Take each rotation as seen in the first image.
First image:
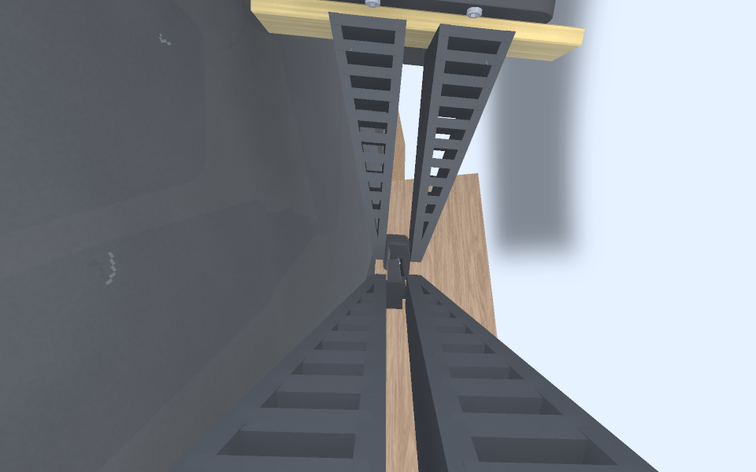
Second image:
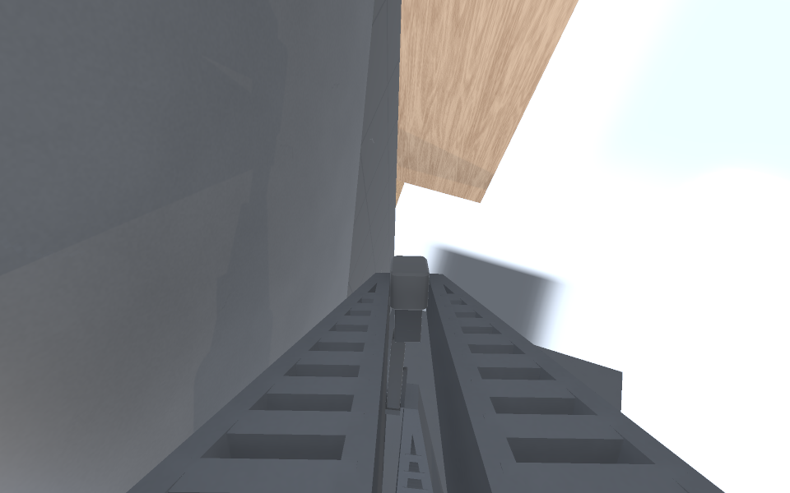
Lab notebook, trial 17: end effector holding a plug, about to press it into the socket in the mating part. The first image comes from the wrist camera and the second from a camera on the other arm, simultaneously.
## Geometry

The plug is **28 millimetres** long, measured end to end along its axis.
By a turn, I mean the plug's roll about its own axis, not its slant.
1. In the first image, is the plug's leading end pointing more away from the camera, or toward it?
away
